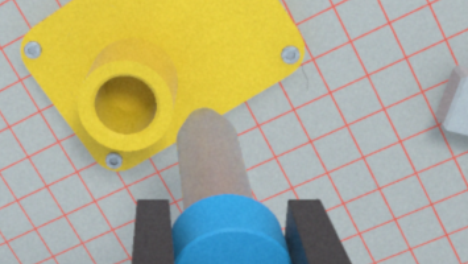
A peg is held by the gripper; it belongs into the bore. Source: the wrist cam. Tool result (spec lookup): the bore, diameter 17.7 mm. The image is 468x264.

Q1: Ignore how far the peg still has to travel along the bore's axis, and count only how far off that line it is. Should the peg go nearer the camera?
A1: No
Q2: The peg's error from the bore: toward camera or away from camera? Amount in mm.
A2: Toward camera, 9.3 mm.
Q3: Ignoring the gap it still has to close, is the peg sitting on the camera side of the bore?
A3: Yes
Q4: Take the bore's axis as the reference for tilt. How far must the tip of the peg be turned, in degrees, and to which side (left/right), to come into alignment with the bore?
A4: 7 degrees, right
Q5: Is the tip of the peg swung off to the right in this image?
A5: No.
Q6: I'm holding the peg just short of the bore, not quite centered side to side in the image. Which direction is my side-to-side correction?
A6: Leftward.
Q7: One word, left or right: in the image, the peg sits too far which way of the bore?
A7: right
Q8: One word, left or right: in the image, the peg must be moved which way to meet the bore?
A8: left
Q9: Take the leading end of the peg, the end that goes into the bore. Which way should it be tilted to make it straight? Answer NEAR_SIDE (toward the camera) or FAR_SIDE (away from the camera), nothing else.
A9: FAR_SIDE
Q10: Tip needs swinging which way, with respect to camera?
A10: Away from the camera.
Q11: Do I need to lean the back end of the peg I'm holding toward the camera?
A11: Yes.
